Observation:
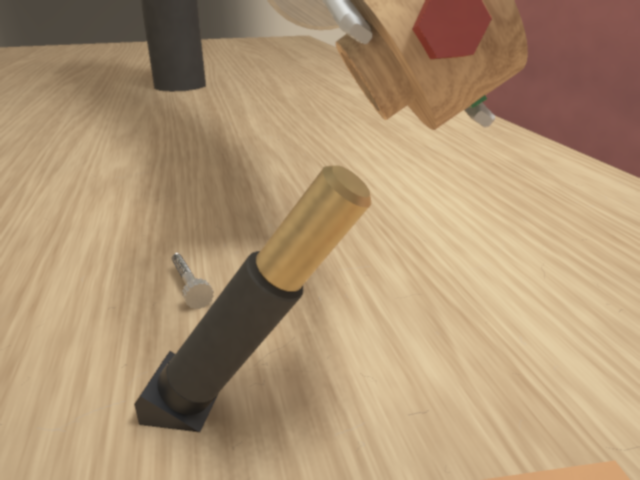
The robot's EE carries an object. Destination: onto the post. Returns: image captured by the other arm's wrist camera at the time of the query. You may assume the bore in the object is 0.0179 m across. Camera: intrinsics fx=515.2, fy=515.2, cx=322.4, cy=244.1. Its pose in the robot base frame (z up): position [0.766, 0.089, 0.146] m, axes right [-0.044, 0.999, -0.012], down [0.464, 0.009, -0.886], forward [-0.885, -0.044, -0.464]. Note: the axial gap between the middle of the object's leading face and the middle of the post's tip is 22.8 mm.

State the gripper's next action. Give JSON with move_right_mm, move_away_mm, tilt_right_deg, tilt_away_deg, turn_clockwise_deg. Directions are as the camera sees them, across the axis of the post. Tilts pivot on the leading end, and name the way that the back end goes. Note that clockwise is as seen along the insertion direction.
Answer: {"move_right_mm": 14.2, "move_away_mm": -0.4, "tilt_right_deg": -18, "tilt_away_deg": -17, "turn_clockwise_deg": 0}

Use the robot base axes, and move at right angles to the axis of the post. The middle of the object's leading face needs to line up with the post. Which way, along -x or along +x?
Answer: +x

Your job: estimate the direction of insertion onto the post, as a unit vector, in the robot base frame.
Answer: [-0.07, -0.58, -0.81]

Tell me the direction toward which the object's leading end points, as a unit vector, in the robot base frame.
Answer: [0.16, -0.82, -0.55]

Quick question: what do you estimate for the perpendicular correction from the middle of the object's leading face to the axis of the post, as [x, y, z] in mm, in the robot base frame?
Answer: [2.9, 11.2, -8.3]

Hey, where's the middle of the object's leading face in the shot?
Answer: (360, 82)

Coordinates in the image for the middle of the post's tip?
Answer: (351, 181)

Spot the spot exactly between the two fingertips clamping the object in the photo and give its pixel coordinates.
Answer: (427, 79)

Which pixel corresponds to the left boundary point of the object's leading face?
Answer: (334, 43)

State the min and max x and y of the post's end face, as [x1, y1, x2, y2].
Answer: [332, 165, 370, 197]

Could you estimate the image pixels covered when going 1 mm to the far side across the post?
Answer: 1.2

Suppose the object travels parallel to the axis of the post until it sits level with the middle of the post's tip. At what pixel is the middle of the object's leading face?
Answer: (311, 149)
